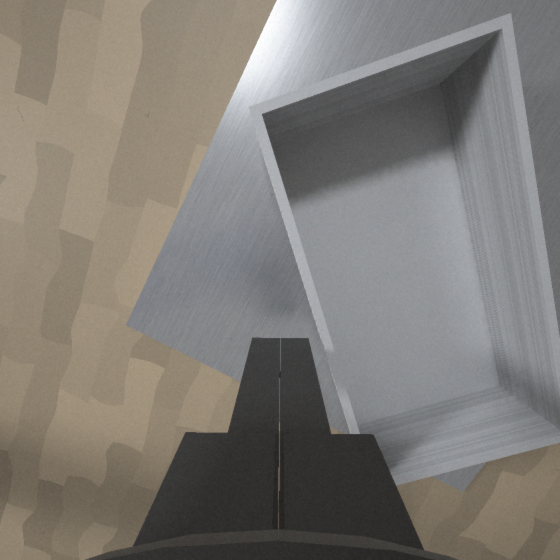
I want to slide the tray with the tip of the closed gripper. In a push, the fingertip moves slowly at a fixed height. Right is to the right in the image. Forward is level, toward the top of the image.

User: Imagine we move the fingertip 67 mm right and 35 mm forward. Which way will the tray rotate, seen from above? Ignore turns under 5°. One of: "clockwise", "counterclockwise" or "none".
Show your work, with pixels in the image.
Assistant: The push goes from (280, 349) to (421, 280).
In the image, it goes mostly right.
The center of mass is at (401, 277). Projected to the push's height, it's at (417, 285).
The push's line passes through the center of mass.
Pushing right, through the center of mass, slides it with almost no turn.
Answer: none

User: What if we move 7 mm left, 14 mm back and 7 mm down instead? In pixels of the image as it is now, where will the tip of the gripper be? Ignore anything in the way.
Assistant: (267, 367)

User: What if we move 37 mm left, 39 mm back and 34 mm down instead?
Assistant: (223, 382)

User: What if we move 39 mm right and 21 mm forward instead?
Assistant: (361, 308)

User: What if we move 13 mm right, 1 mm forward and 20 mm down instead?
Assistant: (303, 332)

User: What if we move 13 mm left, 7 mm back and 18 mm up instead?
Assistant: (251, 380)

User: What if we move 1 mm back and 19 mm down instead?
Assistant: (280, 336)
